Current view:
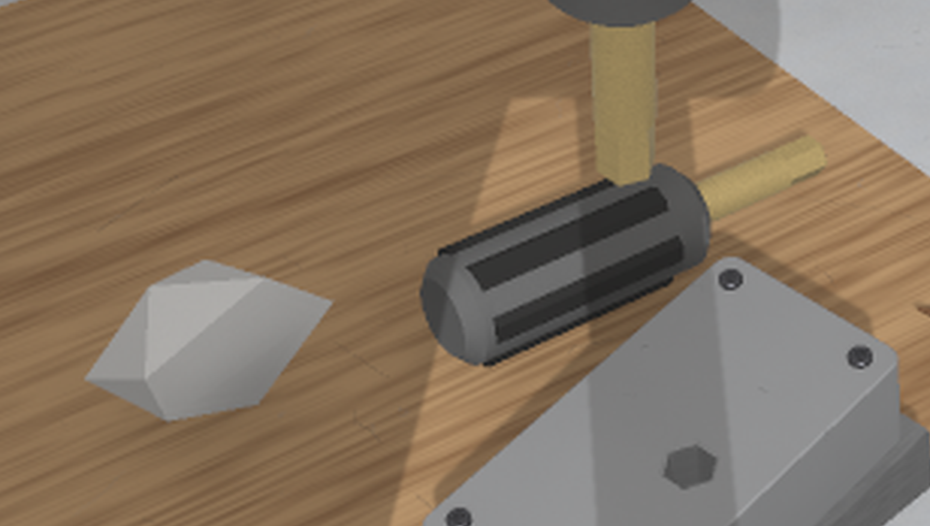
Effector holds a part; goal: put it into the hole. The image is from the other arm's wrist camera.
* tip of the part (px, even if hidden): (625, 166)
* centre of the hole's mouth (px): (689, 464)
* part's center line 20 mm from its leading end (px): (623, 61)
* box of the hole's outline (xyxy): [663, 443, 715, 485]
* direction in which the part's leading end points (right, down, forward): [0.02, 0.62, 0.78]
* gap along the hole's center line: 66.3 mm
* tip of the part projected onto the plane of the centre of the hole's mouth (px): (675, 456)

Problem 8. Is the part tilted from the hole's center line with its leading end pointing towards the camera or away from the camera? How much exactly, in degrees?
3 degrees away

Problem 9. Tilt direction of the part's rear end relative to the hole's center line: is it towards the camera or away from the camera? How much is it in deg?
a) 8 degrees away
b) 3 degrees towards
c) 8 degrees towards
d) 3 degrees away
b

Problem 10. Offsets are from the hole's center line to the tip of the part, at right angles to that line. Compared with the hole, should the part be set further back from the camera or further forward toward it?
Further forward

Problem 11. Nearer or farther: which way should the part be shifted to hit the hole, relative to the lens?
Nearer

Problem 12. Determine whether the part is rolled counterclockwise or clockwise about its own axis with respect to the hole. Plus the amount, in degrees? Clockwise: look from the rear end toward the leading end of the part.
2 degrees counterclockwise

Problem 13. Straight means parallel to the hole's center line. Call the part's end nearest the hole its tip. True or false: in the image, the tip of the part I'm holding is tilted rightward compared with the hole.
False

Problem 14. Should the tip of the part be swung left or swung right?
It should be swung right.

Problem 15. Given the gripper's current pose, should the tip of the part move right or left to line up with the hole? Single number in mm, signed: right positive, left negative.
2.0
